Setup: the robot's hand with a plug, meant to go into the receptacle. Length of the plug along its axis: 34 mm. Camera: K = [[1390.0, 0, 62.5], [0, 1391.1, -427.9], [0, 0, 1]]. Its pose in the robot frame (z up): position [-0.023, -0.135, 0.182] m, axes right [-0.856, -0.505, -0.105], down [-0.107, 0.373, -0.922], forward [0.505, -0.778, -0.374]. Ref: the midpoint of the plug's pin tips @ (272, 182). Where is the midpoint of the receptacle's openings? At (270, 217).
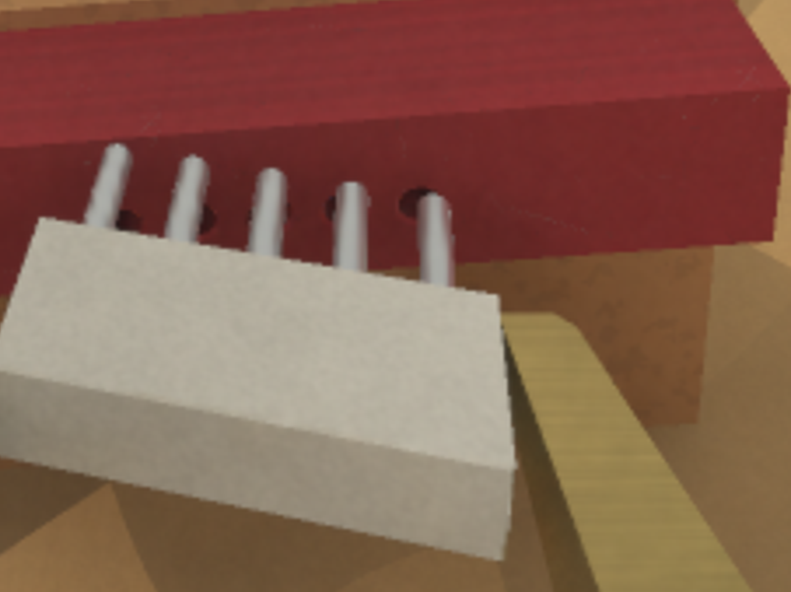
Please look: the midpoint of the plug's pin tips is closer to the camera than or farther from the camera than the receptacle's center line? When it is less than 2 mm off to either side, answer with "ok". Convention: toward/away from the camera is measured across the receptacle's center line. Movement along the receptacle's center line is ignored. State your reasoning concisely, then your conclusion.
Leading end at (272, 182), receptacle at (270, 217)
Gap along the axis ≈ 4.2 mm
Pushed straight in, it lands at (267, 150)
Its miss has a component of 67.1 px closer to the camera
Scale that way ≈ 7.17 px/mm
Offset = 67.1 / 7.17 = 9.4 mm
Final answer: closer
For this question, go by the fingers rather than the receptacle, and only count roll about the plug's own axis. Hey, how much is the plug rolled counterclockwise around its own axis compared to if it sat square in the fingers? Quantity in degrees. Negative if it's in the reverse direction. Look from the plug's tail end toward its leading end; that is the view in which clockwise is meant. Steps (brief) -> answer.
Across its leading end, its midline runs from (104, 155) to (449, 210)
Square in the fingers, that would run from (104, 158) to (449, 207)
So it's rolled about 1° clockwise
Final answer: -1
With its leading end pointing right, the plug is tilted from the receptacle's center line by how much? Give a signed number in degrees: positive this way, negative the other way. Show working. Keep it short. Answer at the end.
Leading end at (272, 182)
30 mm back along its center line: (243, 418)
If it were straight, that would be at (320, 468)
The difference has a component of 67.5 px left
At about 12.26 px/mm, that's 67.5 / 12.26 = 5.5 mm
Its tail end leans asin(5.5 / 30) = 11° that way, so its leading end points right
Final answer: 11
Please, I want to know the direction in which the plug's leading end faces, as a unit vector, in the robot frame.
[0.31, -0.93, -0.17]
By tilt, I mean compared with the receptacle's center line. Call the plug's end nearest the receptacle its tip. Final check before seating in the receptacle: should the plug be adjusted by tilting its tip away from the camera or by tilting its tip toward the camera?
It should be adjusted by tilting its tip 11° toward the camera.
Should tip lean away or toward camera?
toward
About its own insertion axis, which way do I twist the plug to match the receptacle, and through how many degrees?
Counterclockwise, through 6 degrees.
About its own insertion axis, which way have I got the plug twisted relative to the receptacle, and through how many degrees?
Clockwise, through 6 degrees.
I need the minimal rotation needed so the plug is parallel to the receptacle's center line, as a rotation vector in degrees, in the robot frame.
[-8, -5, 11]
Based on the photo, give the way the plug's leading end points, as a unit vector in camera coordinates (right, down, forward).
[0.22, -0.23, 0.95]
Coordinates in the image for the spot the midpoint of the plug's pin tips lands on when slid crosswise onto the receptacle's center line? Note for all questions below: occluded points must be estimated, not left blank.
(275, 250)
